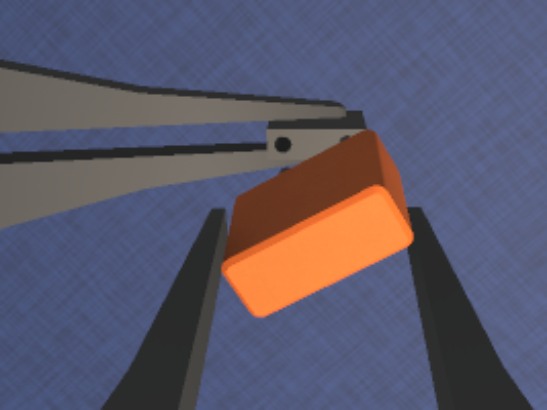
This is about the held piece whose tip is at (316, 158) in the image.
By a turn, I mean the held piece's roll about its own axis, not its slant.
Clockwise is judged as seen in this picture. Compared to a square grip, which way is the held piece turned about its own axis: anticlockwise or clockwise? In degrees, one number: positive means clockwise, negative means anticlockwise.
-29
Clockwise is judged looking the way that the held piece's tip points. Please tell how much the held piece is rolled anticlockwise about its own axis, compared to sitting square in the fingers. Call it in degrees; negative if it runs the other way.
29
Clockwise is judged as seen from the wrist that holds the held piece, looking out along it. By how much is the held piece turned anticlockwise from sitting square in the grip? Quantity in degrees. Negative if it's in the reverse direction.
29
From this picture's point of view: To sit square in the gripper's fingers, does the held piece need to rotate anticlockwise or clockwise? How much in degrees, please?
29° clockwise
